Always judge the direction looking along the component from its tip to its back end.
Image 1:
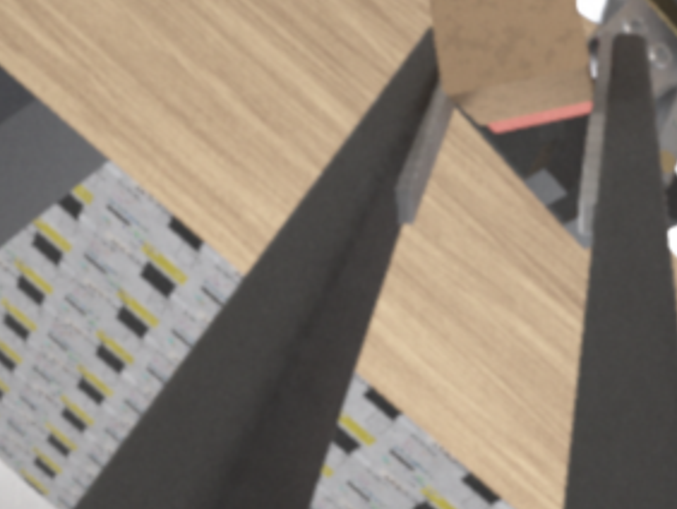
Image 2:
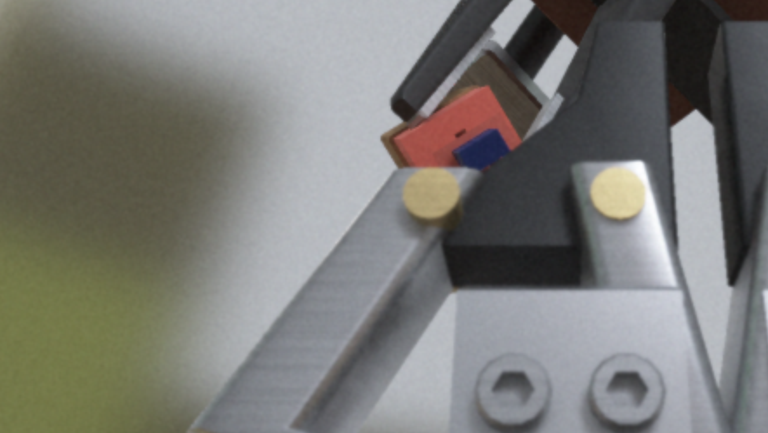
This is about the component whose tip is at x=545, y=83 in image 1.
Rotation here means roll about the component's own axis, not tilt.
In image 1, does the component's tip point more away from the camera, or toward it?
Away

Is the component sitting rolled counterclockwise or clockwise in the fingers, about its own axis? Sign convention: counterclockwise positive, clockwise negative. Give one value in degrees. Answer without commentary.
-14.9
